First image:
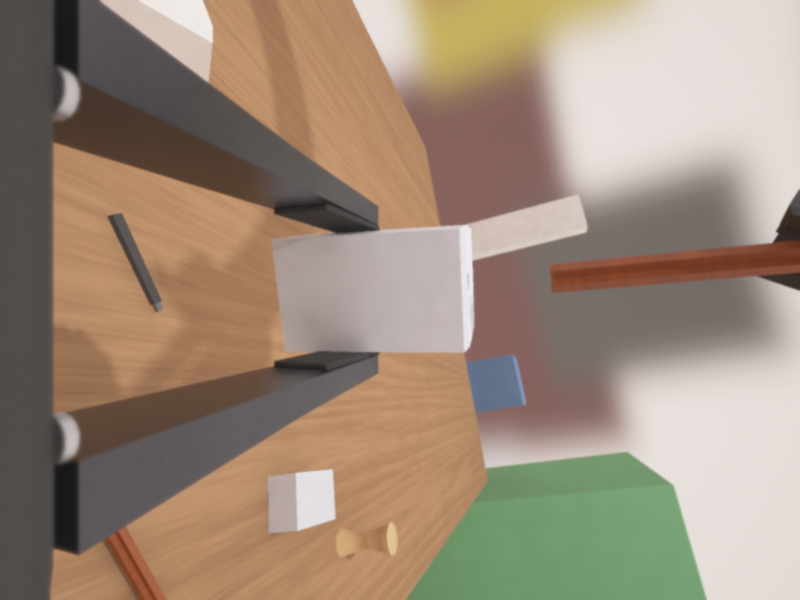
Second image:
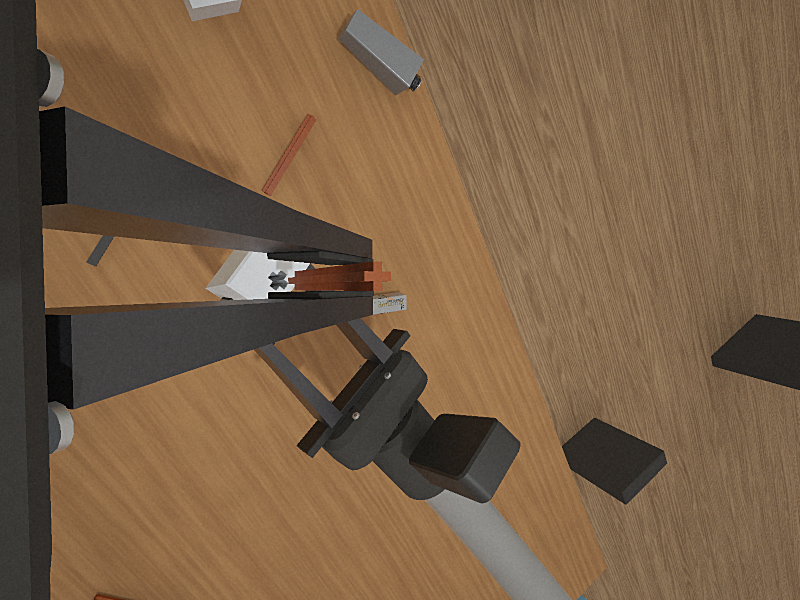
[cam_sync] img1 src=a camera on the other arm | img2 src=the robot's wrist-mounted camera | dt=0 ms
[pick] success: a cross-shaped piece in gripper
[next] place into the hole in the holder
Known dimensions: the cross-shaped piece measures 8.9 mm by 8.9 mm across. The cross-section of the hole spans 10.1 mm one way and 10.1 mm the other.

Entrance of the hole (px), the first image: (468, 280)
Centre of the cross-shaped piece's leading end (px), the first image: (552, 278)
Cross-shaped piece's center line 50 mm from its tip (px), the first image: (746, 261)
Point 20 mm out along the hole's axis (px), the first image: (536, 278)
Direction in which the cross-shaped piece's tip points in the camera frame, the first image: [-0.97, 0.08, 0.21]
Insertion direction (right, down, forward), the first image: [-0.97, 0.02, 0.22]
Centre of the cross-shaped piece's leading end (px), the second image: (297, 280)
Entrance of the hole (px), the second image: (278, 280)
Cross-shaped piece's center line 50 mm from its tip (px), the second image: (336, 278)
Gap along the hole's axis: 0.0243 m
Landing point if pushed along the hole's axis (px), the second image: (281, 283)
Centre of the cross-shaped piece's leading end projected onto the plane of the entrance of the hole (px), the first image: (468, 281)

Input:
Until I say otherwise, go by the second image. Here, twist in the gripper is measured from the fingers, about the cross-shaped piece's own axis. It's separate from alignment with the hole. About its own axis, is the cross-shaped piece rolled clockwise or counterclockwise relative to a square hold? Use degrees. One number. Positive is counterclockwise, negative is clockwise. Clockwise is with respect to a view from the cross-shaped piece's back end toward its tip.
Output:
0

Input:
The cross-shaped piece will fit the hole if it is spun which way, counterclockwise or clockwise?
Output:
clockwise

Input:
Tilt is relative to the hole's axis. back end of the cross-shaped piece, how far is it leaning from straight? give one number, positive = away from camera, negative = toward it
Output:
-3°

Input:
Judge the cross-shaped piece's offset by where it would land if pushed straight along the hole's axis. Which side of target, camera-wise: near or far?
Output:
Far.

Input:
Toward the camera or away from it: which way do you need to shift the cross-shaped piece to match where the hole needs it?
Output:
Toward

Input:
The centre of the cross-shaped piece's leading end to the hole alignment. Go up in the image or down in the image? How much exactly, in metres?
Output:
Up, 0.0016 m

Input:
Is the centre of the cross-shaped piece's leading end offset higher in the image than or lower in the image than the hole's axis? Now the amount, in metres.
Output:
Lower, 0.0016 m
